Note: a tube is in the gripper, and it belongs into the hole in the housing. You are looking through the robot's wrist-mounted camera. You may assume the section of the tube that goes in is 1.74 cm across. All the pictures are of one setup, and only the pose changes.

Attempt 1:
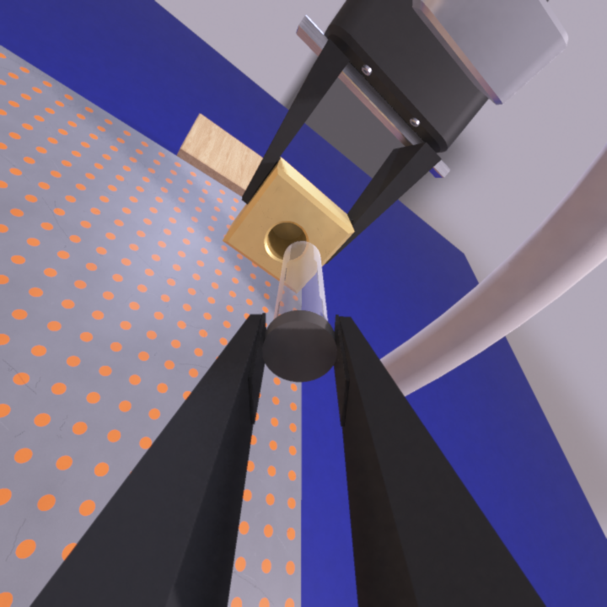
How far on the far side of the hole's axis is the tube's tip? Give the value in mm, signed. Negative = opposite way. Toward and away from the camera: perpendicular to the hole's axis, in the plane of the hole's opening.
0
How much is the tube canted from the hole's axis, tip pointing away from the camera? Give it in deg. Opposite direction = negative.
2
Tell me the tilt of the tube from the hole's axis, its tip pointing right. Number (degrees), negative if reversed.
1

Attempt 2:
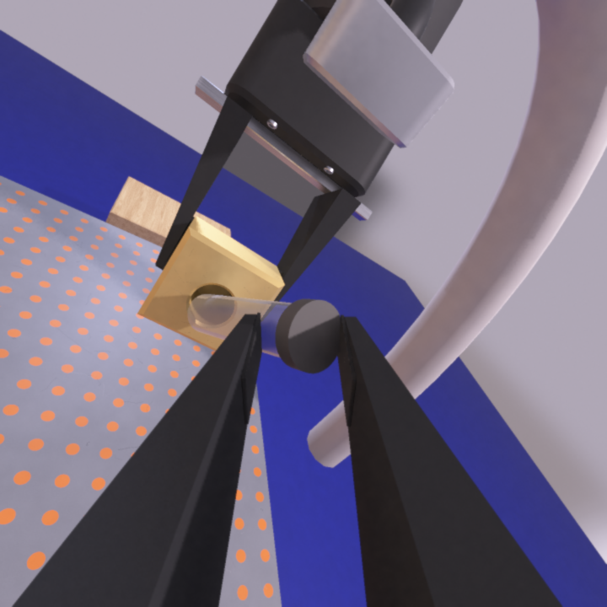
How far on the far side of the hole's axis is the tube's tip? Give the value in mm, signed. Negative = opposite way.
1
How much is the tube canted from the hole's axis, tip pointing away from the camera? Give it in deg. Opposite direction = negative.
22
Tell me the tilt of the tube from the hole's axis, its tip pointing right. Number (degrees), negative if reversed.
-25

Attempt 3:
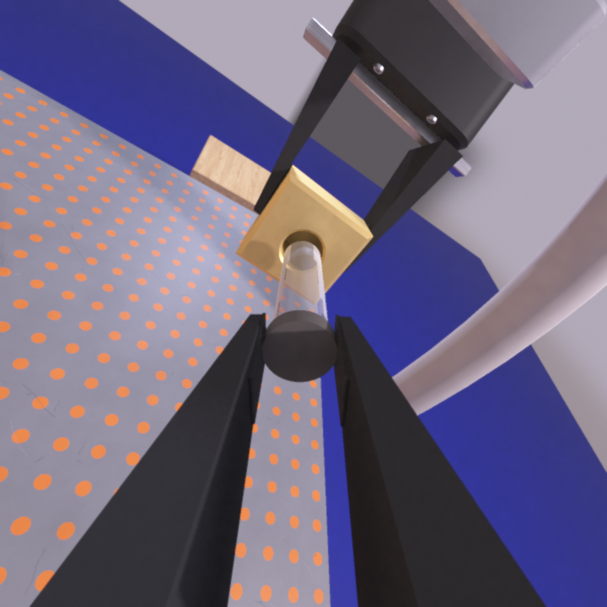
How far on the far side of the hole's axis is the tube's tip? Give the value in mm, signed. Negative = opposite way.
0
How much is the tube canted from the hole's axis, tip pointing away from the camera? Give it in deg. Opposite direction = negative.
0
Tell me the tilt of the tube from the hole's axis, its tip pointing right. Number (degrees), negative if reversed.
0

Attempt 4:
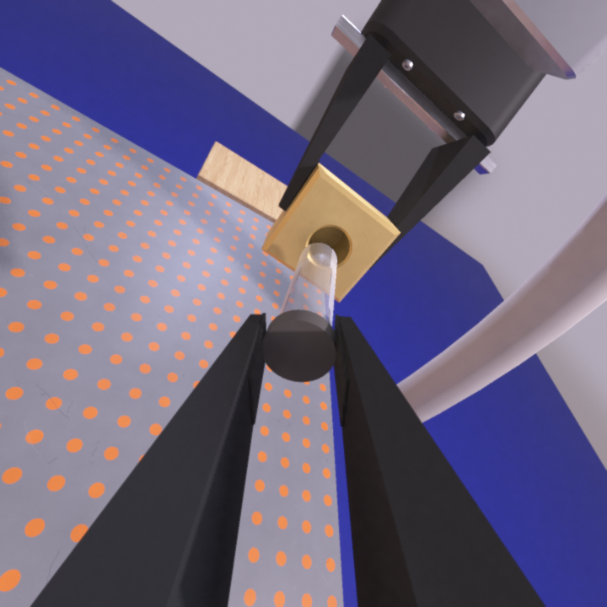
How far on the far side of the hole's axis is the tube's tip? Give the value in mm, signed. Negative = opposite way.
2
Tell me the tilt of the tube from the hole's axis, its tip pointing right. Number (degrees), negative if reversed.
6

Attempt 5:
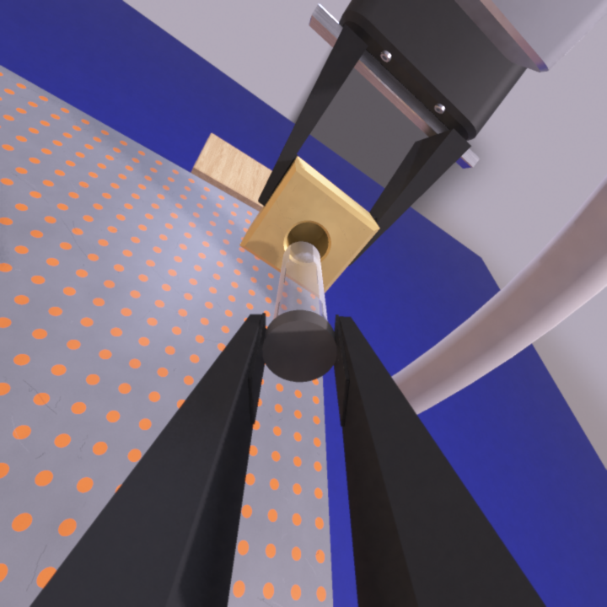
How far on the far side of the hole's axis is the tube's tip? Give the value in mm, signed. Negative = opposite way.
5
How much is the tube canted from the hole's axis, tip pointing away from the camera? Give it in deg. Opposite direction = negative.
0
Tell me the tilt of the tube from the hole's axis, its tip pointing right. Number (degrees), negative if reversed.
0

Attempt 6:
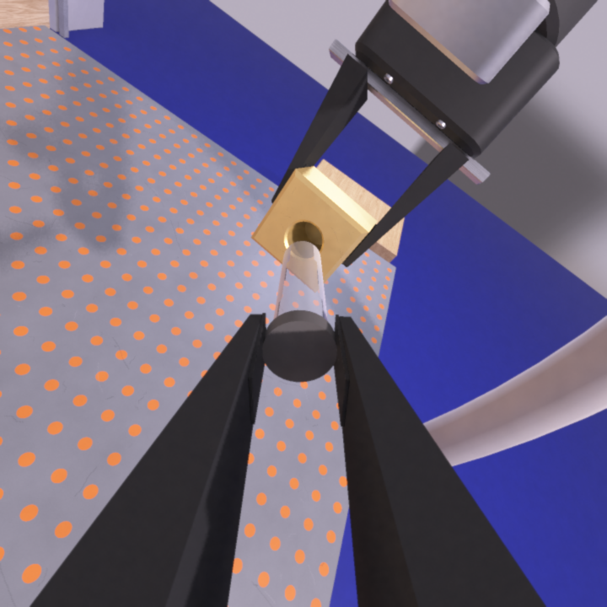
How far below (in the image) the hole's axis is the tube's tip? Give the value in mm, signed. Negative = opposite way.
1
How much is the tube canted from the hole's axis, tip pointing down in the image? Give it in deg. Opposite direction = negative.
-4
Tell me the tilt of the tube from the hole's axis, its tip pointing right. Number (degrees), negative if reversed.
-18

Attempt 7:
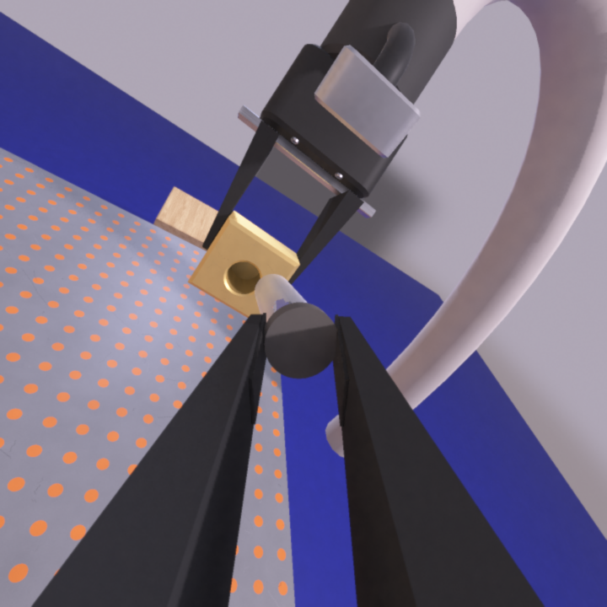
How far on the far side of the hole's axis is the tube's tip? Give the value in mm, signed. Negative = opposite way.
-9
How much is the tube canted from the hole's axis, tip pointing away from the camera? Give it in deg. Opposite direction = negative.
8
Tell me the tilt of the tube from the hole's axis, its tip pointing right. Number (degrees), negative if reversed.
-5

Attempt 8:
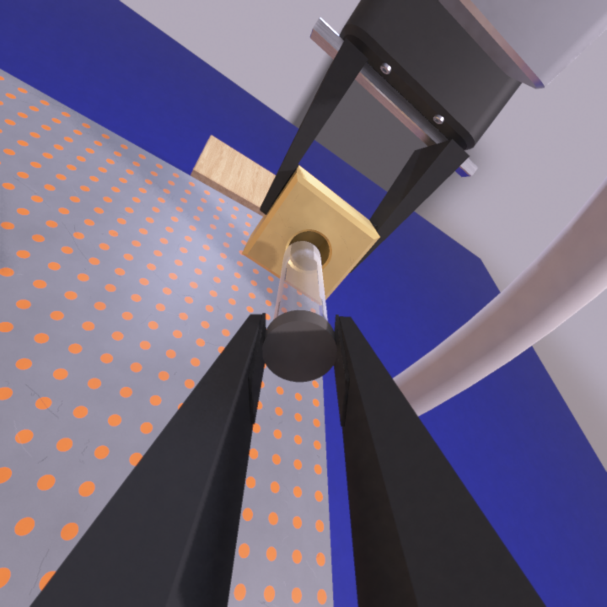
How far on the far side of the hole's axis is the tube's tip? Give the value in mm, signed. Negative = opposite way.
0
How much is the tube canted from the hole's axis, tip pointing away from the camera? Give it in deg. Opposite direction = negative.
0
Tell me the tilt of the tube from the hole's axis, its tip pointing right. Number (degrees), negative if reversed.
0
